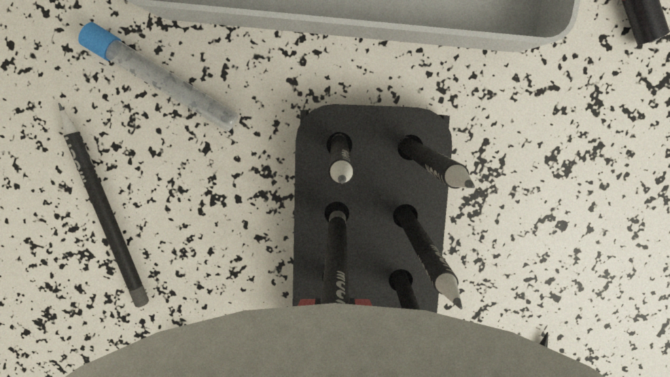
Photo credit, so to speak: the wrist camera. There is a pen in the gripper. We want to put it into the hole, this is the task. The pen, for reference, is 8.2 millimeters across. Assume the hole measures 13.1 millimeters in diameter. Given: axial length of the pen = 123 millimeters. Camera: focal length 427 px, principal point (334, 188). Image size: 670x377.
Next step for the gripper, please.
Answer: It's lined up and straight, so push it straight in.
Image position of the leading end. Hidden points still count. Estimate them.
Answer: (337, 218)
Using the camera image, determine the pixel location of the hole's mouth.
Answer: (336, 213)
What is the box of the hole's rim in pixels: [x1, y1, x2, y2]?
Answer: [324, 201, 349, 225]
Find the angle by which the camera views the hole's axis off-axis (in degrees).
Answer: 14.9
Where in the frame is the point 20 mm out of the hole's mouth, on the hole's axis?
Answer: (336, 224)
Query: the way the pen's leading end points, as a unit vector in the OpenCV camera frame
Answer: [0.01, -0.19, 0.98]
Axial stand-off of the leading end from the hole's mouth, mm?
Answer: Hard to tell from nearly end-on: probably 0 to 19 mm. A side view would settle it.
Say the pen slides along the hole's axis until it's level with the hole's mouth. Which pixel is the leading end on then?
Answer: (337, 212)
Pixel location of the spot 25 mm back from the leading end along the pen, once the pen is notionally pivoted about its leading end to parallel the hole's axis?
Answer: (337, 233)
